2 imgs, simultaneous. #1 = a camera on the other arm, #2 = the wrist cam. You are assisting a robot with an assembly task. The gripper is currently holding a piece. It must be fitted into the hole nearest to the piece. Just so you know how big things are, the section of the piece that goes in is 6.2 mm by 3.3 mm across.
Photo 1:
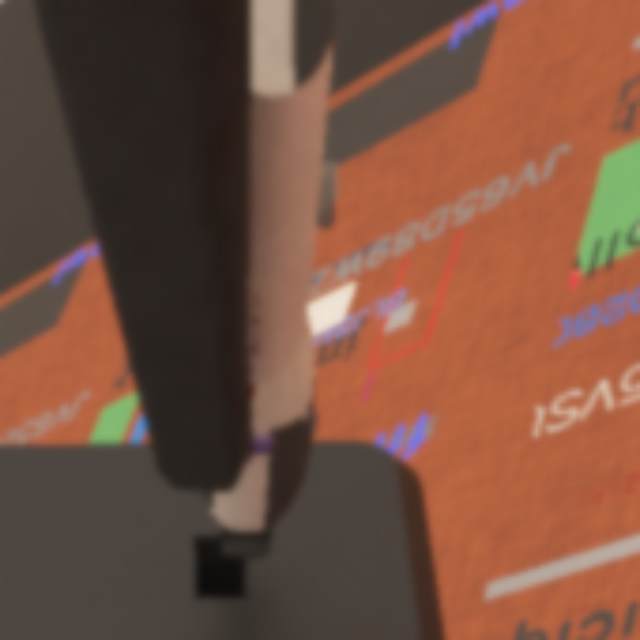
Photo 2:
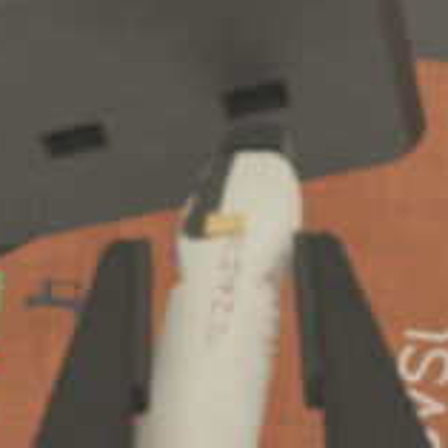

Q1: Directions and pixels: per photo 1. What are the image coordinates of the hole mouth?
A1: (221, 565)
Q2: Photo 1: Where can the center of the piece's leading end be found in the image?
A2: (245, 533)
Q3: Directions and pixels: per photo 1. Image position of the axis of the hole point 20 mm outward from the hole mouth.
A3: (224, 312)
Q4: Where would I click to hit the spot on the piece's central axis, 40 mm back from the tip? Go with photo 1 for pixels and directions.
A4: (272, 18)
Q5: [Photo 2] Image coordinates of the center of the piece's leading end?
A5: (261, 131)
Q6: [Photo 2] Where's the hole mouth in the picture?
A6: (255, 100)
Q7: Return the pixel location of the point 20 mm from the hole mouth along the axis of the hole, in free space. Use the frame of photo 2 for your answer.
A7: (268, 250)
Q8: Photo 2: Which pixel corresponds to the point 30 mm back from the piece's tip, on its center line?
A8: (207, 382)
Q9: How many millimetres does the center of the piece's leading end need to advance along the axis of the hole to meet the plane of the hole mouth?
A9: 2.8 mm
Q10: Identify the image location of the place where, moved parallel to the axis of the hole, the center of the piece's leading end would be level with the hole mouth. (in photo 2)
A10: (260, 111)
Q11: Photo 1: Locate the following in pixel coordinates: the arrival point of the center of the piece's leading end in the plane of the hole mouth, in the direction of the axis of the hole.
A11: (244, 564)
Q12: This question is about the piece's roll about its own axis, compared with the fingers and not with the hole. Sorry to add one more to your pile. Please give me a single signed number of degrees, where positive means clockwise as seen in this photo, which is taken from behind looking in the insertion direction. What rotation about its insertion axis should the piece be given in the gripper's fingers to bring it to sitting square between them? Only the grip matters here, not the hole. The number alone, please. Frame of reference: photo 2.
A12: 11.6
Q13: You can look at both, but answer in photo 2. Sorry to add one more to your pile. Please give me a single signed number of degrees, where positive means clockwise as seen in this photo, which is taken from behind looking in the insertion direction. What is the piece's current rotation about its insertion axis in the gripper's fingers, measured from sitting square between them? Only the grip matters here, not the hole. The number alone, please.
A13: -11.6
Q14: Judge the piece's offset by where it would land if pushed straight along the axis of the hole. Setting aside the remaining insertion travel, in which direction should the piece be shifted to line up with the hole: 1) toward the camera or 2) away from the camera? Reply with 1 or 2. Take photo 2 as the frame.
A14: 1
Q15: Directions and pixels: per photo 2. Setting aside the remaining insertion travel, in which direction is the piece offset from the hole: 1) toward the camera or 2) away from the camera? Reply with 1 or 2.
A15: 2
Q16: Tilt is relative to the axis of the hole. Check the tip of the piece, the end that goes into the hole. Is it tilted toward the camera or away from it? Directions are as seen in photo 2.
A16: Toward the camera
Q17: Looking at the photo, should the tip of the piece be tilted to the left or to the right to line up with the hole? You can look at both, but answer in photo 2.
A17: To the left.
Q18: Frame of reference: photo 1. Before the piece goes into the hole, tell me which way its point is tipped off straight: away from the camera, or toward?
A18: Away
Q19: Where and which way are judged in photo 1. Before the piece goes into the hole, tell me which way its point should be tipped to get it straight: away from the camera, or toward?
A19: Toward
